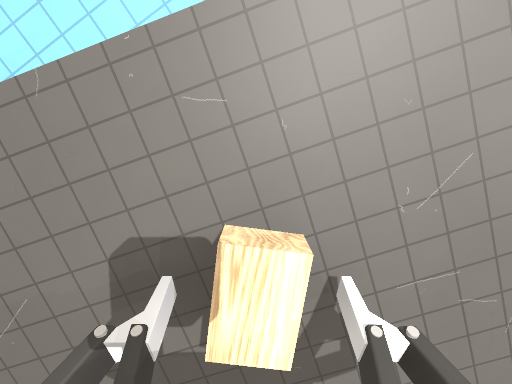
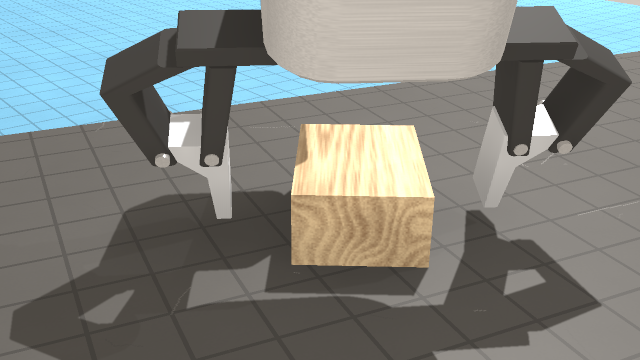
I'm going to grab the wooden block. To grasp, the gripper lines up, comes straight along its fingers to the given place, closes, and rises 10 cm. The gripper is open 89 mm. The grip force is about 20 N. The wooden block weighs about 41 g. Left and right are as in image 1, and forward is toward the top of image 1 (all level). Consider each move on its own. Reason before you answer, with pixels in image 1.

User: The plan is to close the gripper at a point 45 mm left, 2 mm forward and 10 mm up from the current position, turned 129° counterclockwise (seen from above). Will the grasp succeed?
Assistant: Open fingertips: (102, 228) and (224, 351)
Their height above the table: 18 mm
Way in: a finger hits the wooden block at (239, 351).
Answer: No

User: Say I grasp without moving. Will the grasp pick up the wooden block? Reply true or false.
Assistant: Open fingertips: (174, 285) and (338, 286)
Their height above the table: 8 mm
Way in: clear.
The fingers overlap it by 21 mm from their tips.
Width at the pads: 46 mm
Once gripped, the pads press on it about 5° from head-on.
Weight: about 41 g
Center of mass: (256, 295)
The pads can hold that.
Answer: true
